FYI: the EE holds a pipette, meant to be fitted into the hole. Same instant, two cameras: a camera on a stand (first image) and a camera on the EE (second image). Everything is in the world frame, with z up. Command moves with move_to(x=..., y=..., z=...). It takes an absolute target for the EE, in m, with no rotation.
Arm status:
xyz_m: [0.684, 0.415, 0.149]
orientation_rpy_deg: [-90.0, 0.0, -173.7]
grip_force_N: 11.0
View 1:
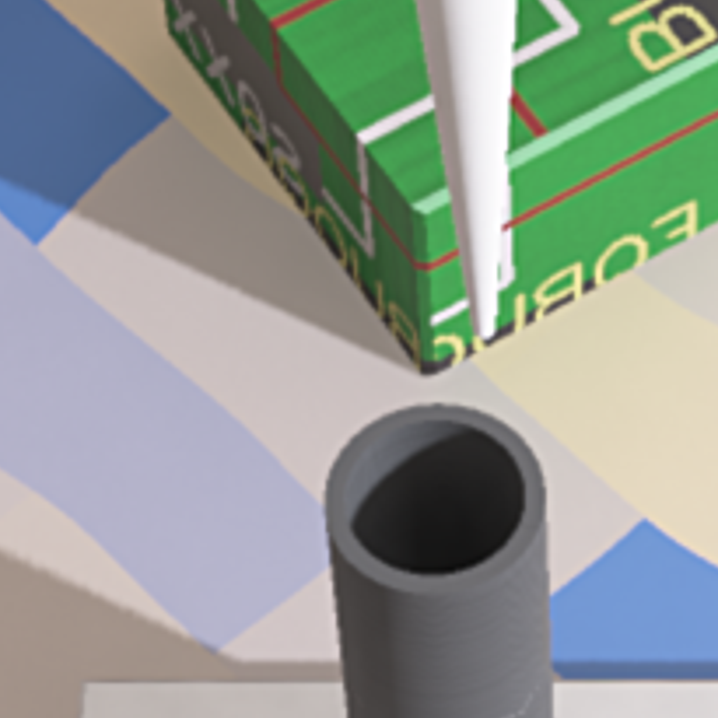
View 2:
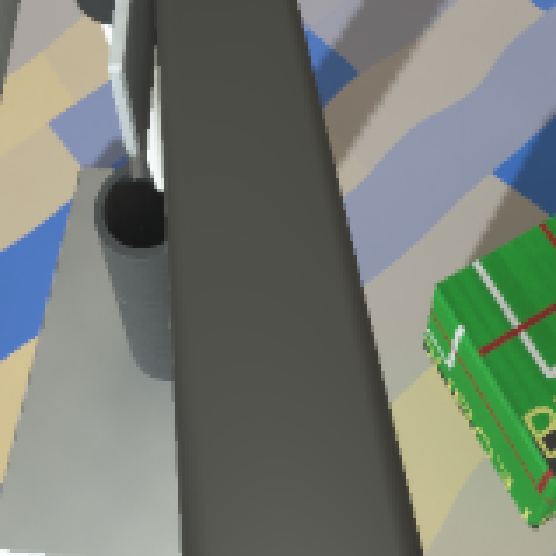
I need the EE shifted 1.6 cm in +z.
move_to(x=0.684, y=0.415, z=0.165)

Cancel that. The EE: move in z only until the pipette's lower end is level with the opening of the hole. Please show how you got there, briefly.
Now at [0.684, 0.415, 0.149]
Move by [0.000, 0.000, -0.015]
x: 0.684 + 0.000 = 0.684
y: 0.415 + 0.000 = 0.415
z: 0.149 - 0.015 = 0.134
Answer: move_to(x=0.684, y=0.415, z=0.134)
